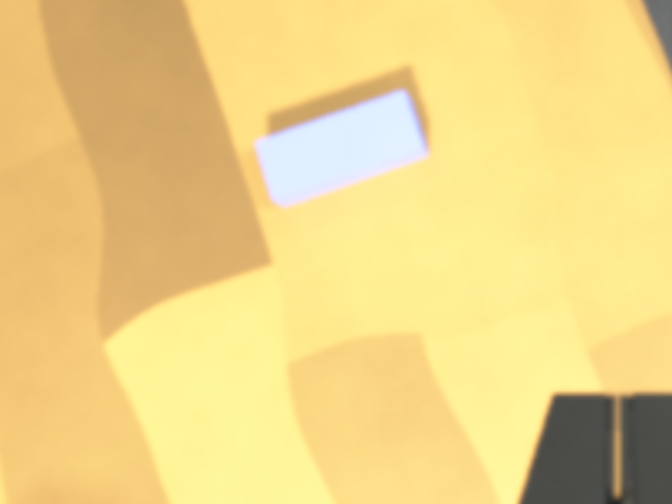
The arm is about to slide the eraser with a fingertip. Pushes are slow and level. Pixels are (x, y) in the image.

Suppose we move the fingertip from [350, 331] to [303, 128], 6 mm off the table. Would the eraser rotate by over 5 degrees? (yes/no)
yes

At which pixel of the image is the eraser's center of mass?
[343, 148]

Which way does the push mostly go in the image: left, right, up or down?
up
